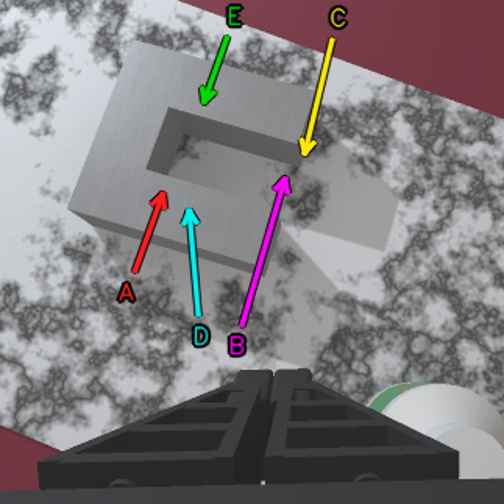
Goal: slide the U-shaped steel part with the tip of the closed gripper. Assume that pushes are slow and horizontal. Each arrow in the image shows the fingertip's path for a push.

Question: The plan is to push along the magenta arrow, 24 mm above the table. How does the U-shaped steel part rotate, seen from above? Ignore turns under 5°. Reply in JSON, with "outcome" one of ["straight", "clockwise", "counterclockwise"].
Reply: {"outcome": "counterclockwise"}
